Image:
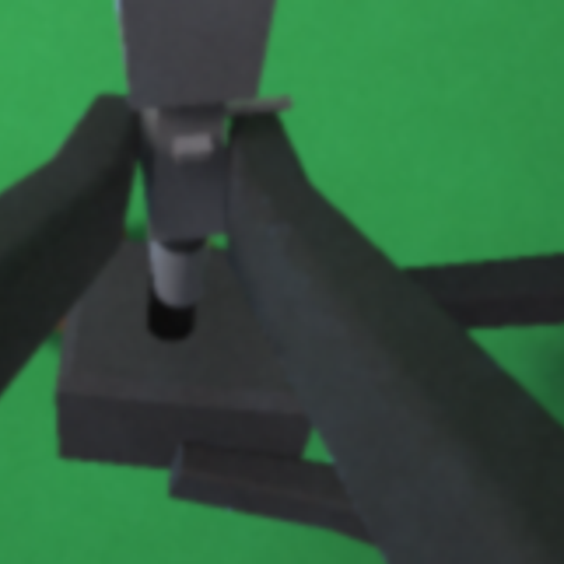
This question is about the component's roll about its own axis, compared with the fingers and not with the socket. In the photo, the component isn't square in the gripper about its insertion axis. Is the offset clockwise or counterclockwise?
Counterclockwise
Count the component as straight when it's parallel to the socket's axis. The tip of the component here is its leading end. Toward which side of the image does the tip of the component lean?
Right
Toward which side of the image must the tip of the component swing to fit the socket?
Left
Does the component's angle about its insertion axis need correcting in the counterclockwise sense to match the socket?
No.
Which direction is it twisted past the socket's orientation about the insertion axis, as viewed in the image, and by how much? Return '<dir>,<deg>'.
counterclockwise,11.6
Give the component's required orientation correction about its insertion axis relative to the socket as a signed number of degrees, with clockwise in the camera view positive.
11.6°
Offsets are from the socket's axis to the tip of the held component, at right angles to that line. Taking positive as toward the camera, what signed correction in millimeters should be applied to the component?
-1.9 mm
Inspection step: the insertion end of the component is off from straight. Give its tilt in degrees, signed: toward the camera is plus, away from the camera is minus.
-2.9°
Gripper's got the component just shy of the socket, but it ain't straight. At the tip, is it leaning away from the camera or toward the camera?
Away
